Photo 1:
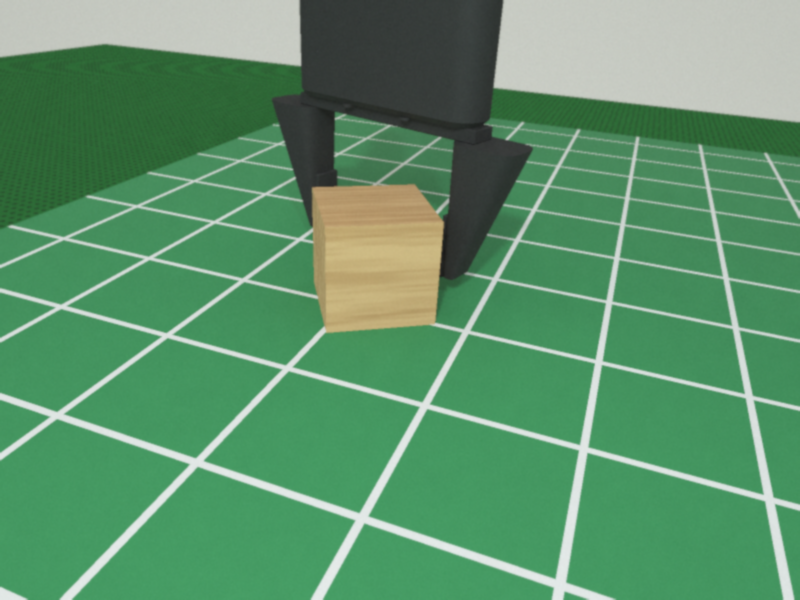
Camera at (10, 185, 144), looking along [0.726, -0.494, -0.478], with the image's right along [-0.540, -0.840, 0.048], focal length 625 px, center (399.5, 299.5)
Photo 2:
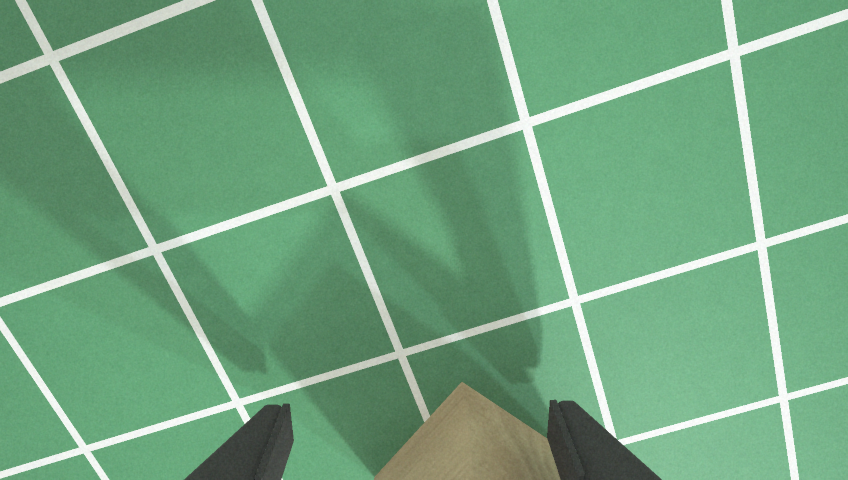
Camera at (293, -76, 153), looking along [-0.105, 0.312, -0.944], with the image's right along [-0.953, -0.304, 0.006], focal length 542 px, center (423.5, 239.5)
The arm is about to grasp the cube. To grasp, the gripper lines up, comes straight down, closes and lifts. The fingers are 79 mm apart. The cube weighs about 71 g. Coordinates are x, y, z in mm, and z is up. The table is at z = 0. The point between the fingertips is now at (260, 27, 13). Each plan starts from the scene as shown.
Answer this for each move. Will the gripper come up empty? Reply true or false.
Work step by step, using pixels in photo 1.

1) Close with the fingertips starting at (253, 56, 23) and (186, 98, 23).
Open fingertips: (339, 246) and (322, 333)
Their height above the table: 23 mm
Way in: a finger hits the cube at (325, 192).
Answer: true

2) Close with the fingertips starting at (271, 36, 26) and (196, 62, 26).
Open fingertips: (357, 221) and (393, 293)
Their height above the table: 26 mm
Way in: clear.
The fingers overlap it by 24 mm from their tips.
Width at the pads: 48 mm
Once gripped, the pads press on it head-on.
Weight: about 71 g
Center of mass: (372, 254), 1 mm horizontally from the middle of where it's gripped
The pads can hold that.
Answer: false

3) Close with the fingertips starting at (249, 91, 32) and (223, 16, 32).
Open fingertips: (272, 243) and (445, 235)
Their height above the table: 32 mm
Way in: clear.
The fingers overlap it by 17 mm from their tips.
Width at the pads: 49 mm
Once gripped, the pads press on it head-on.
Weight: about 71 g
Center of mass: (372, 254), 1 mm horizontally from the middle of where it's gripped
The pads can hold that.
Answer: false

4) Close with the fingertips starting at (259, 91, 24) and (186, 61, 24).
Open fingertips: (264, 252) and (408, 307)
Their height above the table: 24 mm
Way in: clear.
The fingers overlap it by 25 mm from their tips.
They meet a corner or a slope.
That's too steep for friction to hold.
Answer: true

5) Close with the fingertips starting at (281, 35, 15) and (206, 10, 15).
Open fingertips: (350, 233) and (475, 280)
Their height above the table: 15 mm
Way in: clear.
The fingers overlap it by 35 mm from their tips.
They meet a corner or a slope.
That's too steep for friction to hold.
Answer: true

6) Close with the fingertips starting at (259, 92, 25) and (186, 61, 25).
Open fingertips: (263, 251) and (408, 305)
Their height above the table: 25 mm
Way in: clear.
The fingers overlap it by 25 mm from their tips.
They meet a corner or a slope.
That's too steep for friction to hold.
Answer: true
